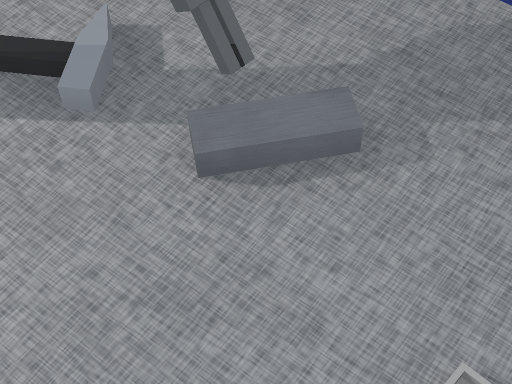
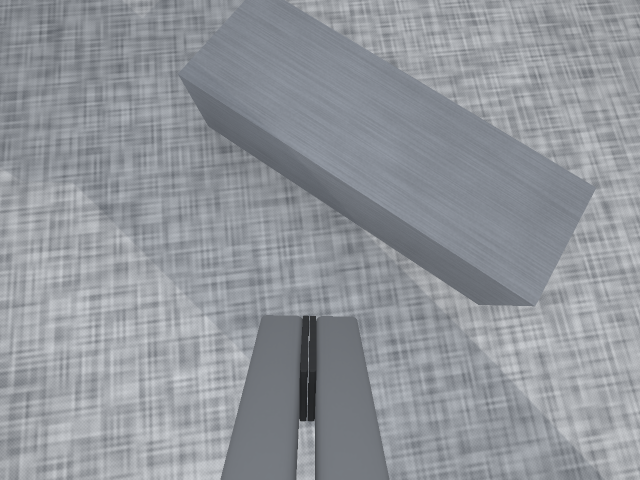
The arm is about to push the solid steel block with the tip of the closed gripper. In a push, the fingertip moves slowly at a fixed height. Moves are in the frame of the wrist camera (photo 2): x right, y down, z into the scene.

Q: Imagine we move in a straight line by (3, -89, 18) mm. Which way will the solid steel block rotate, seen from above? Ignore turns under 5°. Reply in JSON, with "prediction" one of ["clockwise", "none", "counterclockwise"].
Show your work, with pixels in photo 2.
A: The push goes from (308, 338) to (318, 94).
In photo 2, it goes mostly up.
The center of mass is at (374, 152). Projected to the push's height, it's at (380, 137).
The push's line passes left of the center of mass.
Pushing up, left of the center of mass, turns it clockwise.
Answer: {"prediction": "clockwise"}

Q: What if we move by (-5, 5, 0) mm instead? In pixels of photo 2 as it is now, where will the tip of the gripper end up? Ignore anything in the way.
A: (294, 352)
